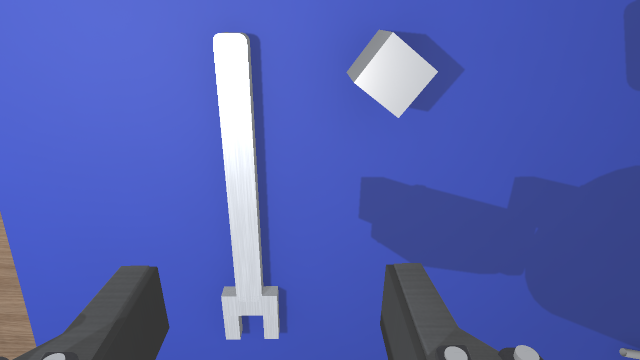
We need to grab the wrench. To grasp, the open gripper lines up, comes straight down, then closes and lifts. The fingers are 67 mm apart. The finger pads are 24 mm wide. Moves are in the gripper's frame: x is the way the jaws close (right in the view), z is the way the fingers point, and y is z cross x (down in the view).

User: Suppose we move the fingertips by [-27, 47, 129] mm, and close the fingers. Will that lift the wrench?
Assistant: Yes.

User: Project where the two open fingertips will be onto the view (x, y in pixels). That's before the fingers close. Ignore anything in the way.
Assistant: [202, 220] and [302, 219]
